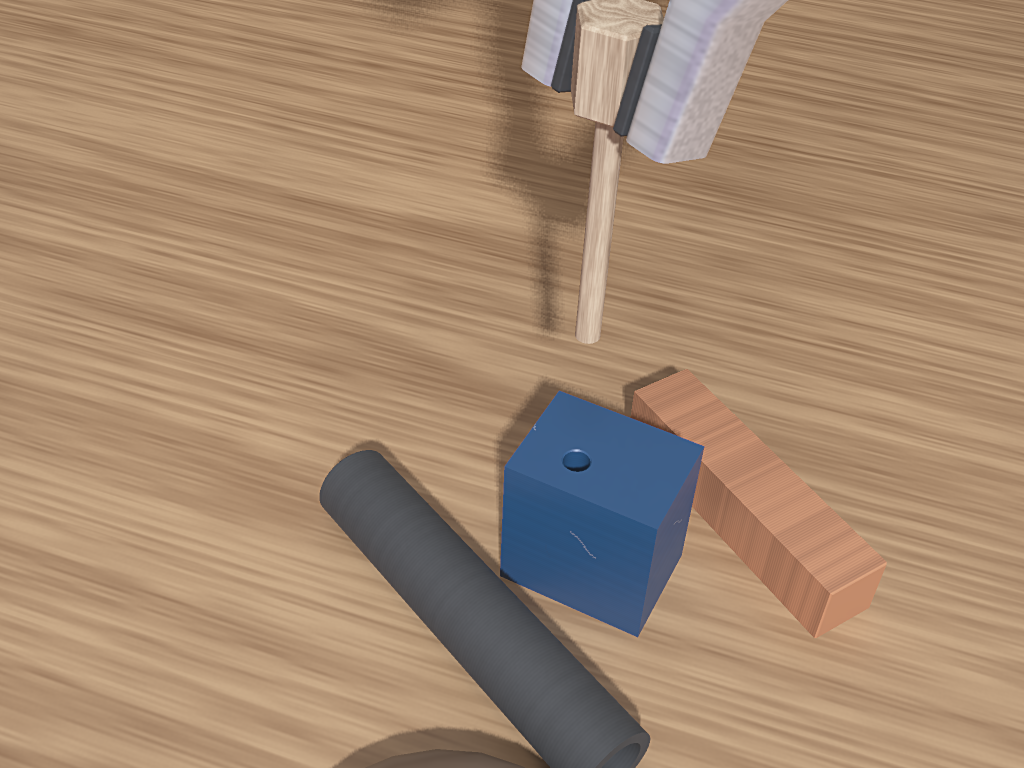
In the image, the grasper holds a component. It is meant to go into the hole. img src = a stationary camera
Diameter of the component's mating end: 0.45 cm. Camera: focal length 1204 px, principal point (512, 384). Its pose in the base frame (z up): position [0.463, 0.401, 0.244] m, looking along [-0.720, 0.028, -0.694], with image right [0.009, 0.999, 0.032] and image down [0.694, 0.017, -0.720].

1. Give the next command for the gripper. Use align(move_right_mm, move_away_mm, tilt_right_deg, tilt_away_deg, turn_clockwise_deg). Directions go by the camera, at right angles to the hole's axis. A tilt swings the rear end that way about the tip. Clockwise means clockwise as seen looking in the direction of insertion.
align(0.3, 0.0, 0, 0, 0)
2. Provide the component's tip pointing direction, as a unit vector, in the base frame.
[0.00, 0.00, -1.00]
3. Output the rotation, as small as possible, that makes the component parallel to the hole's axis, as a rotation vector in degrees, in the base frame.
[0, 0, 0]
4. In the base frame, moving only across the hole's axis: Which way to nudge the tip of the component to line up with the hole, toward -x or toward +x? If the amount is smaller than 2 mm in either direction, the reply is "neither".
neither
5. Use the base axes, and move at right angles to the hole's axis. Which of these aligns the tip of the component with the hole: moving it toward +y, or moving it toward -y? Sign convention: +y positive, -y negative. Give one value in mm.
0.3
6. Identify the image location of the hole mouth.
(576, 460)
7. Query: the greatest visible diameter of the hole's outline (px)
28 px
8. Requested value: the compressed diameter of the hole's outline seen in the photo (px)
20 px
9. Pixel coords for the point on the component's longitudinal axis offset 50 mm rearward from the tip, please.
(614, 80)
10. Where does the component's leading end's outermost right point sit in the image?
(600, 336)
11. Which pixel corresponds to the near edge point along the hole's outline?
(575, 470)
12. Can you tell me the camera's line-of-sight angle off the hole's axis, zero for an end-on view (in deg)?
43 degrees
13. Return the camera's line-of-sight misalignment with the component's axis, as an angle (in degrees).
49 degrees
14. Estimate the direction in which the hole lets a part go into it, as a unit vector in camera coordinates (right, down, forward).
[-0.03, 0.72, 0.69]
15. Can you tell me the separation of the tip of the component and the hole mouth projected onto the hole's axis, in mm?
32.4 mm
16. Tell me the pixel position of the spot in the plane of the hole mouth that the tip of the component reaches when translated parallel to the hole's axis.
(575, 460)
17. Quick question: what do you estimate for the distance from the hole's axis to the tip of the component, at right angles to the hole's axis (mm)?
0.3 mm
